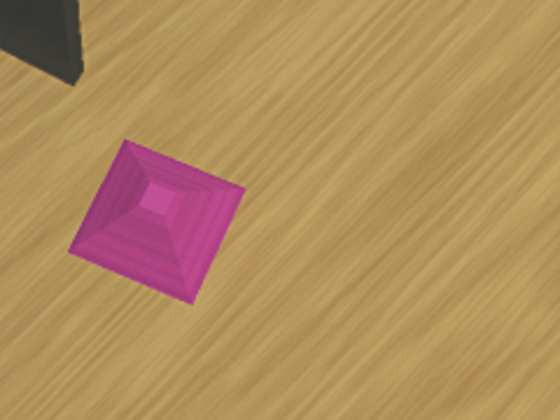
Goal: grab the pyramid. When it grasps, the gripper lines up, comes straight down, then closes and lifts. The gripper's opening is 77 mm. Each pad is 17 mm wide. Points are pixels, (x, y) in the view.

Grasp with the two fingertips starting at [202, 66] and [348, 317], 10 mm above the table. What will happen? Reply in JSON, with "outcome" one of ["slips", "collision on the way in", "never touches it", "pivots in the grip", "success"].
{"outcome": "never touches it"}
